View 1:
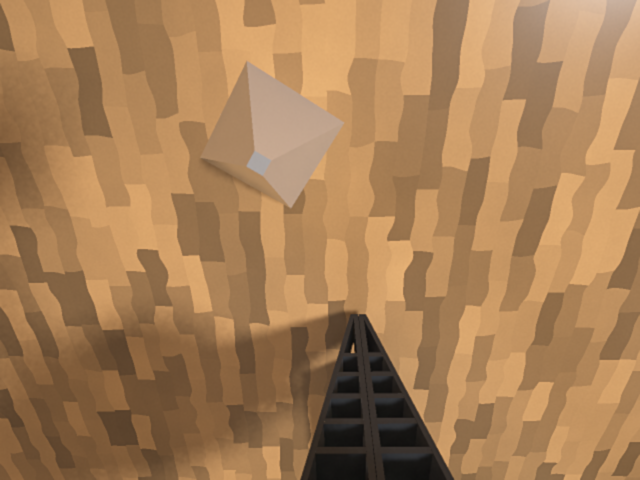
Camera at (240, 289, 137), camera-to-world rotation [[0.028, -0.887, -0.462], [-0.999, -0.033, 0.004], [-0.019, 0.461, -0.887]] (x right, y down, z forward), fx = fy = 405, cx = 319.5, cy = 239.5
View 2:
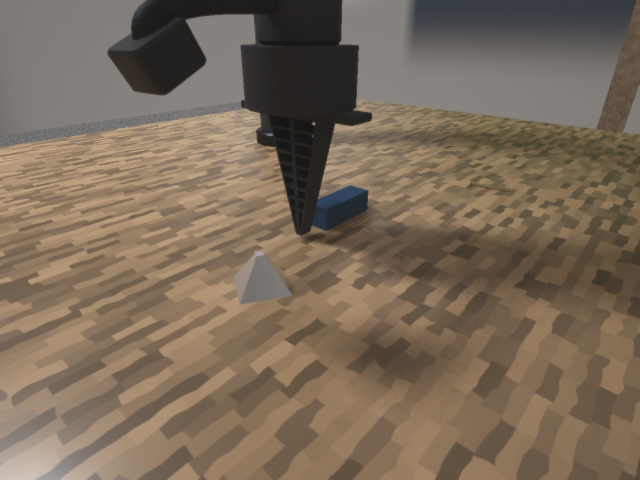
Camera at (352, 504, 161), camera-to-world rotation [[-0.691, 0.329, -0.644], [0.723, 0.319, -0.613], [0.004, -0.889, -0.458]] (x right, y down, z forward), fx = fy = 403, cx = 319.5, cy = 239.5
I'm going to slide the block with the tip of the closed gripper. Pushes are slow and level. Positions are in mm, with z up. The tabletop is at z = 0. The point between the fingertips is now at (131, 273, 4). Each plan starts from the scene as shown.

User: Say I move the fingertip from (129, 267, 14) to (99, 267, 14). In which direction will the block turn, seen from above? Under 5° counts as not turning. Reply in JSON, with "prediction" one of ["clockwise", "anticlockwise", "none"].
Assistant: {"prediction": "none"}

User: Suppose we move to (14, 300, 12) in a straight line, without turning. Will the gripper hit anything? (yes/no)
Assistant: yes

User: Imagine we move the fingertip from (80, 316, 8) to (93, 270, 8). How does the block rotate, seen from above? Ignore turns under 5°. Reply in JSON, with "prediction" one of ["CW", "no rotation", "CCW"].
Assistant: {"prediction": "CW"}

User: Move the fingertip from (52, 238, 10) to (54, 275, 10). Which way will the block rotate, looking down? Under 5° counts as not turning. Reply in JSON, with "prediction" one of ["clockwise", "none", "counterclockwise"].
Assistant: {"prediction": "clockwise"}

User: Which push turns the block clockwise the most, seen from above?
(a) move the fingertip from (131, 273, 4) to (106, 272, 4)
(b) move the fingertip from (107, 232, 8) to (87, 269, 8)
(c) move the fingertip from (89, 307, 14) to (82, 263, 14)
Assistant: (c)

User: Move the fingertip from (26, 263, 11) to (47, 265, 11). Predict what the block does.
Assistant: It slides along with almost no turn.

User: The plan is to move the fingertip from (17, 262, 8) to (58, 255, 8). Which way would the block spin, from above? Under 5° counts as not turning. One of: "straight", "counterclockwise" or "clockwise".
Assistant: counterclockwise

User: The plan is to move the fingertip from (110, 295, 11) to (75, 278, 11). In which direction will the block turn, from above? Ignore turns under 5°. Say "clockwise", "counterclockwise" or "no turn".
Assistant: no turn

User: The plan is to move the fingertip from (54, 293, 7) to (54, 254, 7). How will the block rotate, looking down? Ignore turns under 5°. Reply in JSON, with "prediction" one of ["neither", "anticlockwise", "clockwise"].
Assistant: {"prediction": "anticlockwise"}

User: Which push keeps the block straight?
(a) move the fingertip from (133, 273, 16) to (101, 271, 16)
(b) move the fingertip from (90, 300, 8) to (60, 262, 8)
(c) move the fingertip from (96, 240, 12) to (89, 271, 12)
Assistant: (a)

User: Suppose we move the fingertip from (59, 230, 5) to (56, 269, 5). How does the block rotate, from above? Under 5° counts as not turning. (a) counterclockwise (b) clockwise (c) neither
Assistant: b

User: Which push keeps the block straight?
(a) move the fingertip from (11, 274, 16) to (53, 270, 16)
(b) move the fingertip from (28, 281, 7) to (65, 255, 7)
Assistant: (a)
